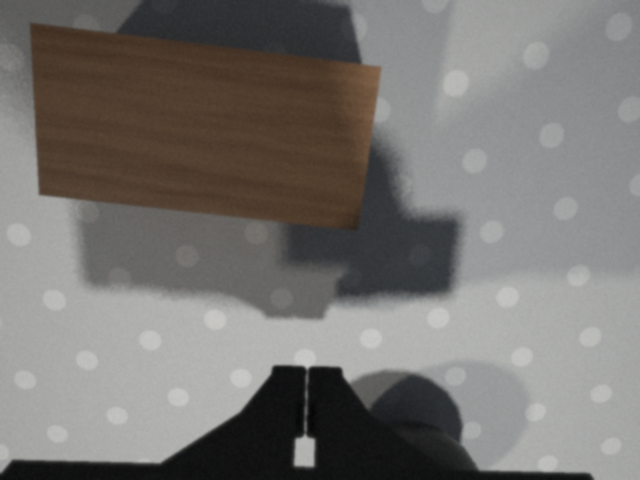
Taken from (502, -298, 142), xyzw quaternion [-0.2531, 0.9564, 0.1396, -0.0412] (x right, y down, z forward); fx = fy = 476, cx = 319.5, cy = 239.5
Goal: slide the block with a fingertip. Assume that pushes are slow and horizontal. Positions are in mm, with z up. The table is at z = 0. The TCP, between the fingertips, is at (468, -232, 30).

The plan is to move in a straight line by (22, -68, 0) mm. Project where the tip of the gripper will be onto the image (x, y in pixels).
(365, 116)

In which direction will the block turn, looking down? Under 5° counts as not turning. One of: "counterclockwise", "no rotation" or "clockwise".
counterclockwise
